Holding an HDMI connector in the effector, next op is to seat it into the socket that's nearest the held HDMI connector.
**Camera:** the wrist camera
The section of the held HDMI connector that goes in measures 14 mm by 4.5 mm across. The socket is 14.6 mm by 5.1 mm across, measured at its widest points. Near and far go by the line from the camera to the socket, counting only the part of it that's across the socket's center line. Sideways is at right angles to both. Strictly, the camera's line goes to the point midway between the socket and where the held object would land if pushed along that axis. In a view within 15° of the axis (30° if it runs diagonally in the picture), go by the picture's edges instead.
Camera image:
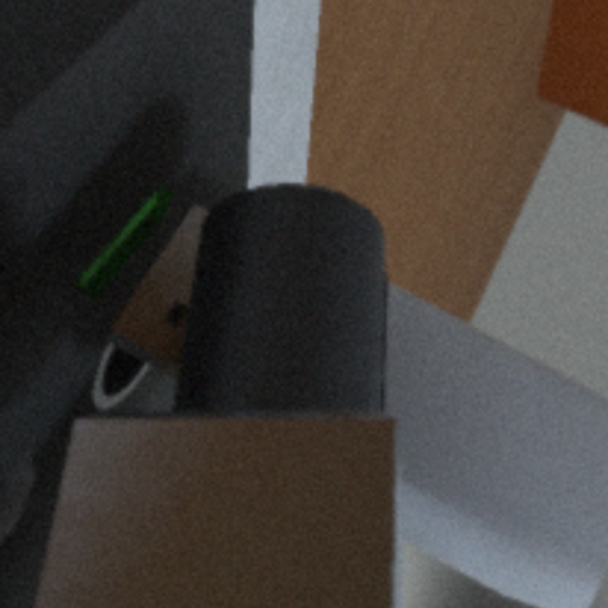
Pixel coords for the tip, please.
(149, 274)
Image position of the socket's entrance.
(127, 242)
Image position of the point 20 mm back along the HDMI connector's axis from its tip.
(349, 380)
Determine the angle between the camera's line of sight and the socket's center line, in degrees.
68°
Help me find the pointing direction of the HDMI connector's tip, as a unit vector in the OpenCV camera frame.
[-0.89, -0.45, 0.06]
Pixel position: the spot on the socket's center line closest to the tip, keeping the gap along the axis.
(162, 260)
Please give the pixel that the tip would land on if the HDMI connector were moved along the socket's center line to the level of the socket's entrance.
(115, 256)
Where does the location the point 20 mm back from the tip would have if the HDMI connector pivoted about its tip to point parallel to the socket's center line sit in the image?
(346, 376)
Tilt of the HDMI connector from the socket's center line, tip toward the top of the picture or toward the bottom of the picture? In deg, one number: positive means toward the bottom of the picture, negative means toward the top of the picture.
-1
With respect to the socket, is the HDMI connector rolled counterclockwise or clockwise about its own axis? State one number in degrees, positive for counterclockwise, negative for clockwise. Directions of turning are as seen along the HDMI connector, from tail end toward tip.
5
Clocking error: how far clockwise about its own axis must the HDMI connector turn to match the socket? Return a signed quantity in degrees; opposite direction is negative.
5
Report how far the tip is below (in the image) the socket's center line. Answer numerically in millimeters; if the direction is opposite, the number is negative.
1.6
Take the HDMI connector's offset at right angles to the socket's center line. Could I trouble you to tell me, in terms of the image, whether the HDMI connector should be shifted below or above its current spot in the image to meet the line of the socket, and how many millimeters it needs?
Above, 1.6 mm
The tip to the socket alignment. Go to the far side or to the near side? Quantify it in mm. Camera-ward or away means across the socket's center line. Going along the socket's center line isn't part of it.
Far side, 1.0 mm
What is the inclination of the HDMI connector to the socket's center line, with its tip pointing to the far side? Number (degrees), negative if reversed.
-11
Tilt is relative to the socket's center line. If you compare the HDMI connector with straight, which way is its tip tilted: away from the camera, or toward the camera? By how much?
Toward the camera, 11 degrees
